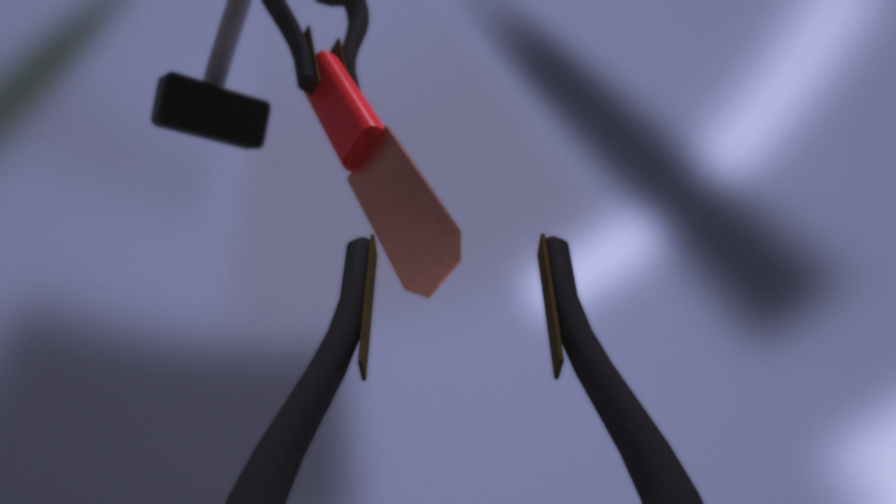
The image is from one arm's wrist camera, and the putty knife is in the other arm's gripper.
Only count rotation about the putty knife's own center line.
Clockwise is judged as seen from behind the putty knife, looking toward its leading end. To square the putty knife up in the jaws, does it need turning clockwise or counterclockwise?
Clockwise
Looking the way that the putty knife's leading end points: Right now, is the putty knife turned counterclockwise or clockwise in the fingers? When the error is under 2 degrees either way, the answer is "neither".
Counterclockwise
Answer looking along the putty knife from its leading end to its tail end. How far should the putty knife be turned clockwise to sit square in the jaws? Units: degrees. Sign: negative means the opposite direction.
-10
